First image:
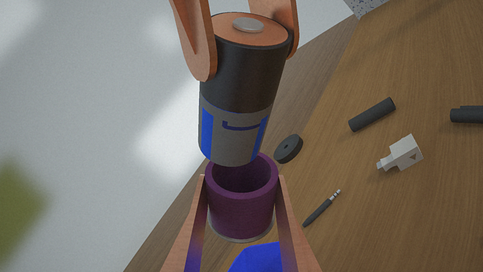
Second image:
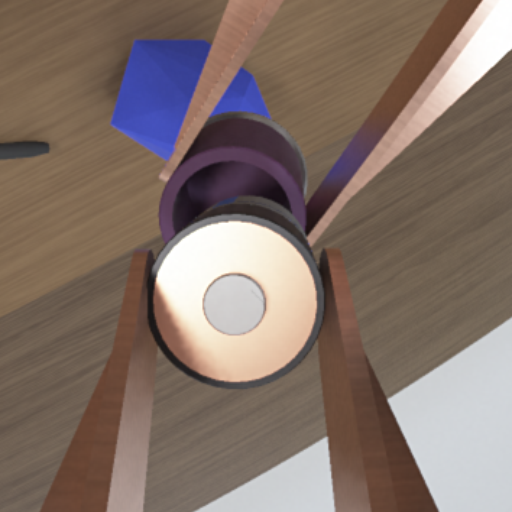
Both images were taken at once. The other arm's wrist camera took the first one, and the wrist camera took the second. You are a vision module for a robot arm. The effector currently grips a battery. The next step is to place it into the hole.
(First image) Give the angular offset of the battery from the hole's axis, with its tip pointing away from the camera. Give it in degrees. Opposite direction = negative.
13
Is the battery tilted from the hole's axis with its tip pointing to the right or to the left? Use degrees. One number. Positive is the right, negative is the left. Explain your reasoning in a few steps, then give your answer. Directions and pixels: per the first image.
Tip at [229, 141]
50 mm back along its center line: [248, 26]
If it were straight, that would be at [226, 16]
The difference has a component of 21.0 px to the right
At about 3.28 px/mm, that's 21.0 / 3.28 = 6.4 mm
Its tail end leans asin(6.4 / 50) = 7° that way, so its tip points to the left
Answer: -7
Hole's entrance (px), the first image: [241, 170]
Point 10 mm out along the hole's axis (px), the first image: [241, 153]
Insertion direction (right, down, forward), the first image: [0.00, 0.82, 0.57]
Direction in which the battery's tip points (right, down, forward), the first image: [-0.14, 0.67, 0.73]
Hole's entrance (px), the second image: [231, 218]
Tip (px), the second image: [247, 258]
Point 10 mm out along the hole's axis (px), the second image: [229, 234]
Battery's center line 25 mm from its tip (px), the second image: [242, 276]
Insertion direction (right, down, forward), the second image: [0.06, -0.26, 0.96]
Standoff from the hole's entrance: 15.8 mm
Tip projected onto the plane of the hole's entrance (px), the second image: [249, 232]
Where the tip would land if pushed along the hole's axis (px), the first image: [230, 169]
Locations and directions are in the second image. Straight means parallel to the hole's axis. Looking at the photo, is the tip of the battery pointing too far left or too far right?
It's pointing too far right.
